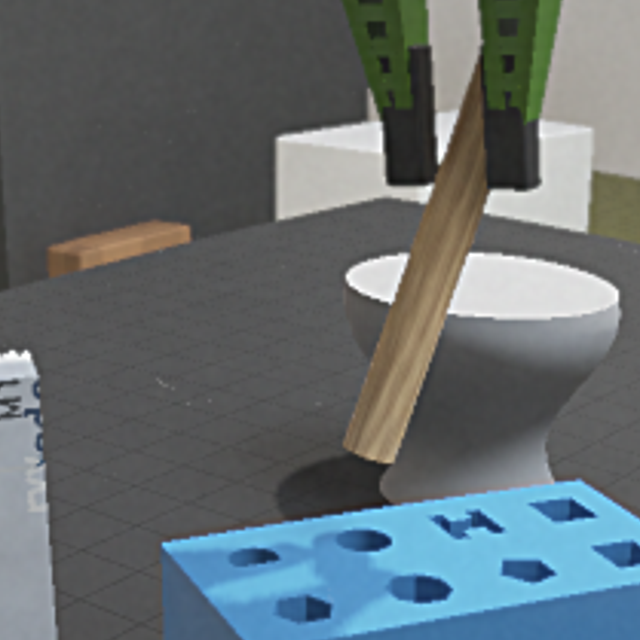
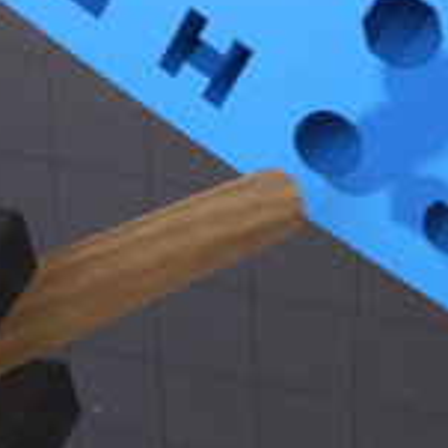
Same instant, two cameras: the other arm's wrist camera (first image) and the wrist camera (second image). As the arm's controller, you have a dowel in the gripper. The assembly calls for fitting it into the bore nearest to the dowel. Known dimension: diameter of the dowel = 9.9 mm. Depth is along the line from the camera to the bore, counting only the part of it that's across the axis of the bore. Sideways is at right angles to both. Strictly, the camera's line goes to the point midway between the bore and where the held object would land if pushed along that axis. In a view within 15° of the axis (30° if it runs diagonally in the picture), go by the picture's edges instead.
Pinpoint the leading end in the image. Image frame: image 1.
[368, 453]

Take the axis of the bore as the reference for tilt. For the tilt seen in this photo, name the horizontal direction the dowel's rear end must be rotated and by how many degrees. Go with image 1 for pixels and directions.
Left, 17°

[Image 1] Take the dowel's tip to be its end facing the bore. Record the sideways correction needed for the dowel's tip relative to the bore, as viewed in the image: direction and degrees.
Right, 17°

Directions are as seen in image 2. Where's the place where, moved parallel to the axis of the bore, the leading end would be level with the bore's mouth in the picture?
[307, 152]

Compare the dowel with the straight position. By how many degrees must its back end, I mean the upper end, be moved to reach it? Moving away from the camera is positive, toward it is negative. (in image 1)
-9°

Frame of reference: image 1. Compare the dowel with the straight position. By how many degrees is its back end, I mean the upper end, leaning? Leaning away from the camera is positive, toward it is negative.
+9°

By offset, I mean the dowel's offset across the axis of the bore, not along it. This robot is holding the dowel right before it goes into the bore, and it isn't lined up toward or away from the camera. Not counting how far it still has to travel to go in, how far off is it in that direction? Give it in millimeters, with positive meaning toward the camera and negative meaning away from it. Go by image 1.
-3.8 mm

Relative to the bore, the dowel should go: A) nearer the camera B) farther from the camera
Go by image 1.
A

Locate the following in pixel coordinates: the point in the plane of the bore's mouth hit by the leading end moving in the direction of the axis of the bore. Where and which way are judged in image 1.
[365, 532]

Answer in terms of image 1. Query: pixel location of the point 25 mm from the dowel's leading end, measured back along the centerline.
[412, 327]

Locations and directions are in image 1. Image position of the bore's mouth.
[363, 540]

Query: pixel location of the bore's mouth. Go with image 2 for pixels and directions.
[328, 144]

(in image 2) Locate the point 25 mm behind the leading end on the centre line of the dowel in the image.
[163, 251]

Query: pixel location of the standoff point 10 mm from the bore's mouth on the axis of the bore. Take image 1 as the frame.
[365, 491]

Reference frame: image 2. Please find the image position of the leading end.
[274, 202]

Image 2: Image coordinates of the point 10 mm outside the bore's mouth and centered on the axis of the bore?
[309, 173]

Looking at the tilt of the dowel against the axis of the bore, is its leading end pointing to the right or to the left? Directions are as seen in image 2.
right

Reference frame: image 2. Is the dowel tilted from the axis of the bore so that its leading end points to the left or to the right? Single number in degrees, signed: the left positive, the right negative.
-19

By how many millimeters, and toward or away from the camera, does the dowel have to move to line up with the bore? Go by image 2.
3.3 mm toward the camera.
